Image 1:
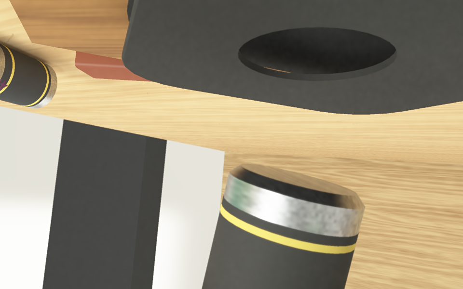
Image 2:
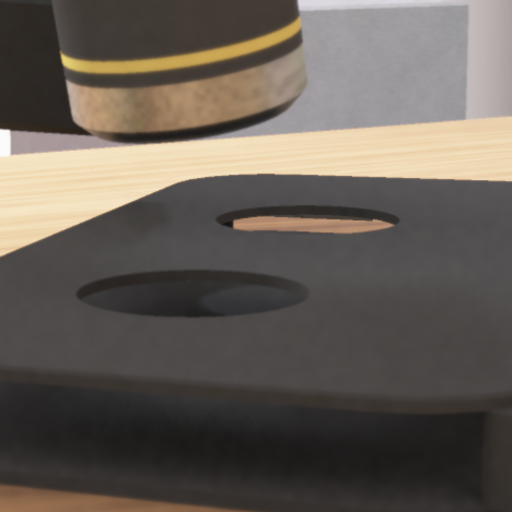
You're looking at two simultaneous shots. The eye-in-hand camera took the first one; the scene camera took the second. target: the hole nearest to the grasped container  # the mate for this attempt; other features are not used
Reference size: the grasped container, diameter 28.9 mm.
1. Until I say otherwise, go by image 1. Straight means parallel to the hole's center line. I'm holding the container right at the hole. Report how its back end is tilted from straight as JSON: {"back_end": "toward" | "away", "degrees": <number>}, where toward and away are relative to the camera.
{"back_end": "away", "degrees": 6}

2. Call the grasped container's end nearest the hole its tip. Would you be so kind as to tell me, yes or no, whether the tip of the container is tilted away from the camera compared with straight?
No

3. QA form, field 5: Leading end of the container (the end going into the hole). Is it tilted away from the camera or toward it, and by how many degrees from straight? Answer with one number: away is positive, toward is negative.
-6°

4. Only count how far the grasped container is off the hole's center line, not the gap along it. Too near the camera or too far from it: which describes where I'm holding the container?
Too far from it.

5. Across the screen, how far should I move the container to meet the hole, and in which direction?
2 mm to the right

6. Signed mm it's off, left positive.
2 mm

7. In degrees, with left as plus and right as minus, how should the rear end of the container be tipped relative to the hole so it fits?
-10°

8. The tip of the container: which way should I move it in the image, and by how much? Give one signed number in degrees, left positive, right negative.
10°
